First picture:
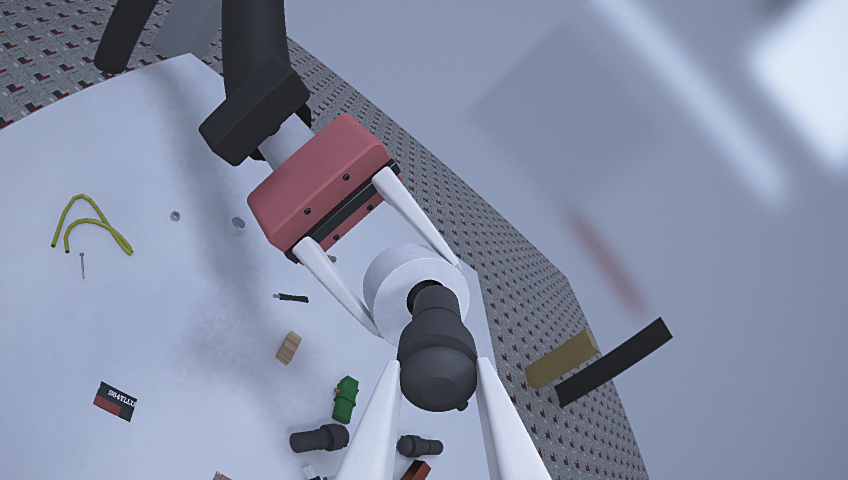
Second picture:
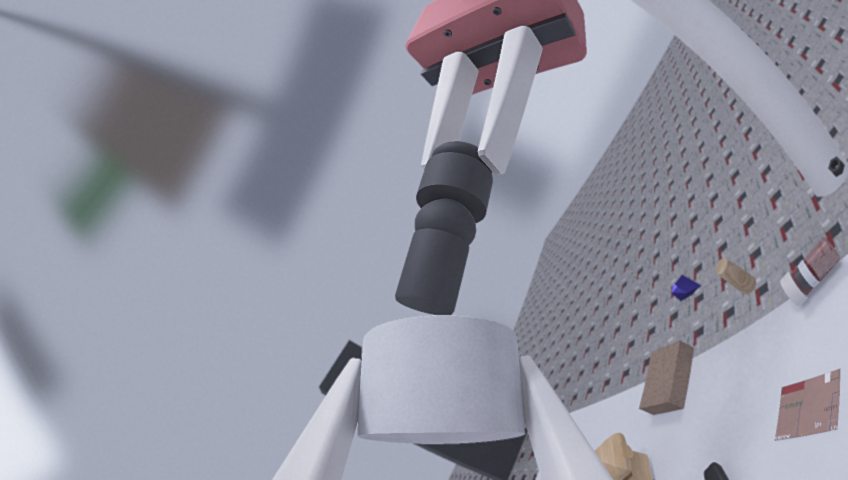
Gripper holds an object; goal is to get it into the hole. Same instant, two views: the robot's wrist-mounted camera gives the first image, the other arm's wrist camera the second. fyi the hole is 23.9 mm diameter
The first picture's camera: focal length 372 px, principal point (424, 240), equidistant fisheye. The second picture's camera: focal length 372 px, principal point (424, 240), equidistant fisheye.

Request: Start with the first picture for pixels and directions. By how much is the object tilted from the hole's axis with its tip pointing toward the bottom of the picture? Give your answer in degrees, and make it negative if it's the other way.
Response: -1
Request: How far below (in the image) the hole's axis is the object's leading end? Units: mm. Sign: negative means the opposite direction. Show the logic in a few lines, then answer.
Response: Tip at (436, 305), hole at (427, 300)
Gap along the axis ≈ 13.9 mm
Pushed straight in, it lands at (427, 295)
Its miss has a component of 4.5 px toward the top of the picture
Scale that way ≈ 1.67 px/mm
Offset = 4.5 / 1.67 = 2.7 mm
Answer: -2.7
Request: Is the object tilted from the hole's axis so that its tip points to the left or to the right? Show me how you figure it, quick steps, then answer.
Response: Tip at (436, 305)
50 mm back along its center line: (437, 357)
If it were straight, that would be at (478, 351)
The difference has a component of 38.5 px to the left
At about 2.36 px/mm, that's 38.5 / 2.36 = 16.3 mm
Its tail end leans asin(16.3 / 50) = 19° that way, so its tip points to the right
Answer: Right
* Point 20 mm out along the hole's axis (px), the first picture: (440, 314)
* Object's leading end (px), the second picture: (423, 306)
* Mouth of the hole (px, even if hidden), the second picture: (428, 343)
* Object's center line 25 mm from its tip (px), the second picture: (439, 247)
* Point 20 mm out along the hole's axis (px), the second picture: (428, 294)
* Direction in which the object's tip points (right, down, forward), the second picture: [-0.26, 0.89, -0.37]
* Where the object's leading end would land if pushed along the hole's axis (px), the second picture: (423, 341)
